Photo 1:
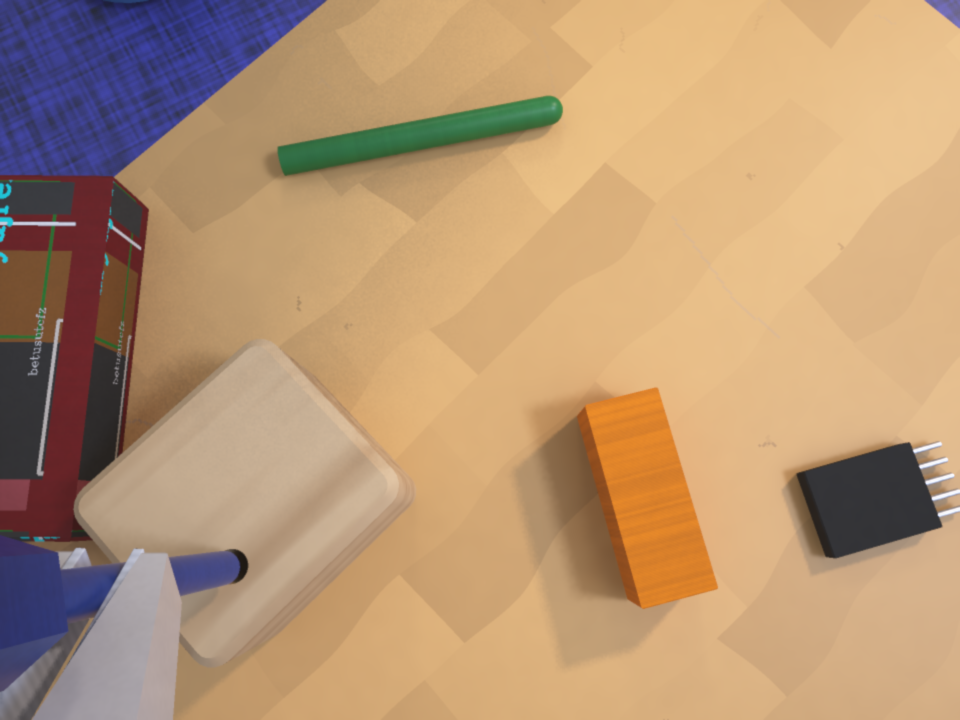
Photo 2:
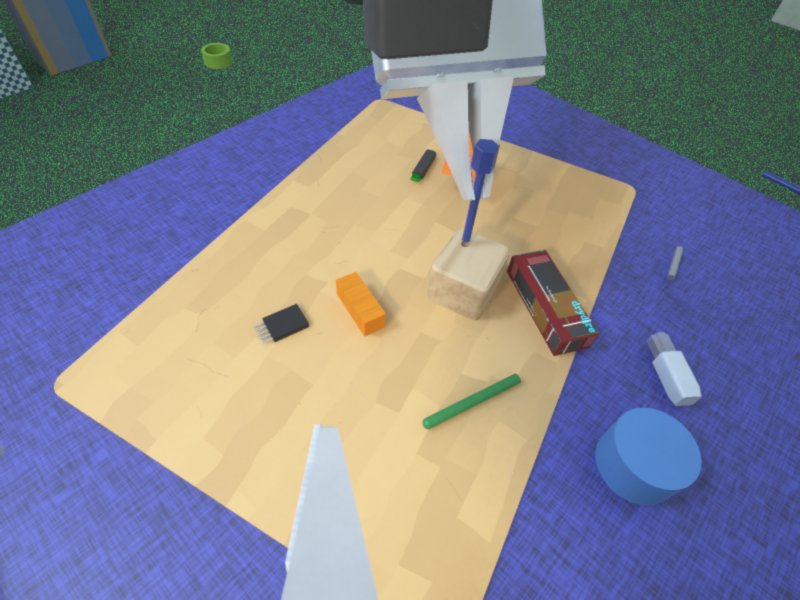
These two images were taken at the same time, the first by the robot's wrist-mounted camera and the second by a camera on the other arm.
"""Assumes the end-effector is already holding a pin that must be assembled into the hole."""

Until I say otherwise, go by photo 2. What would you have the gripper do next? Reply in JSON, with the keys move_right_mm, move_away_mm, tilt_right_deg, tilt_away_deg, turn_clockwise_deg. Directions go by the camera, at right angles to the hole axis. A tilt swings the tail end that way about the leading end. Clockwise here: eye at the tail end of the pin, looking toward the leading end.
{"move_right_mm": 0.0, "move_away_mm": 0.0, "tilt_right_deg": 0, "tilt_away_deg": 0, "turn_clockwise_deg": 0}
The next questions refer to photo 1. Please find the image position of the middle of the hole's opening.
(231, 566)
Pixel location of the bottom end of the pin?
(223, 568)
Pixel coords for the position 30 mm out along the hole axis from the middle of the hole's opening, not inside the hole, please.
(153, 581)
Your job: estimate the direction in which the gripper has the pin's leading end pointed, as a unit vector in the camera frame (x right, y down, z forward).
[-0.01, 0.21, 0.98]
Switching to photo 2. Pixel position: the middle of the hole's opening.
(465, 244)
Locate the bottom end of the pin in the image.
(466, 239)
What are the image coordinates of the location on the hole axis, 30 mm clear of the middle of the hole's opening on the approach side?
(472, 209)
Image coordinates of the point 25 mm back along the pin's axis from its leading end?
(472, 211)
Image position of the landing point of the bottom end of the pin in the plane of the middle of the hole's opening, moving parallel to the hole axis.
(465, 244)
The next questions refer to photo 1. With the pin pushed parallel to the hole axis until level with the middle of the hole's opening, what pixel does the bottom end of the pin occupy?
(231, 566)
